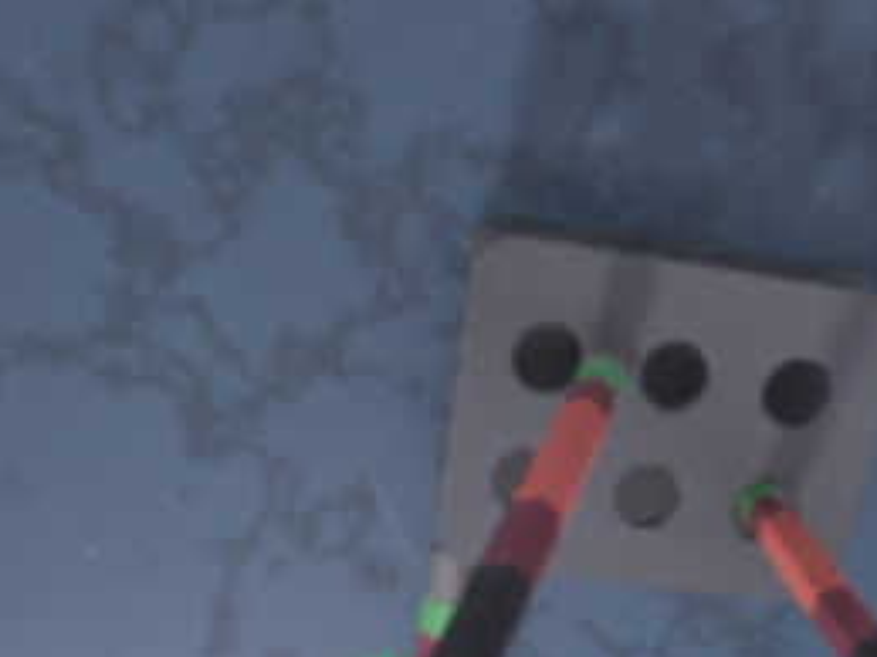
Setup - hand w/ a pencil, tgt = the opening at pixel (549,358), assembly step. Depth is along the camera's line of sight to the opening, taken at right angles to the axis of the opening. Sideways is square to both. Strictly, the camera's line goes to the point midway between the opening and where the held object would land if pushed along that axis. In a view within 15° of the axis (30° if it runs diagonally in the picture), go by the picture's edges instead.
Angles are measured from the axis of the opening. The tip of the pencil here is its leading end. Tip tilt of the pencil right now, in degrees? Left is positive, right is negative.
-21.3°

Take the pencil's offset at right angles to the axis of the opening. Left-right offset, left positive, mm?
-12.9 mm

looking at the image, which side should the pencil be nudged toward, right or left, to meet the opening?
left
